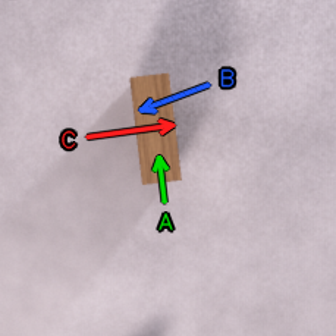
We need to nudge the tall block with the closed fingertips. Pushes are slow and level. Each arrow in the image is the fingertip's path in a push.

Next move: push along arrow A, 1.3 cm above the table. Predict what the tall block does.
It slides along with almost no turn.

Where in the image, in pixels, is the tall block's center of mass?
[155, 127]

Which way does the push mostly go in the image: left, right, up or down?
up

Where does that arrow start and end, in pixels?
From [164, 201] to [159, 157]
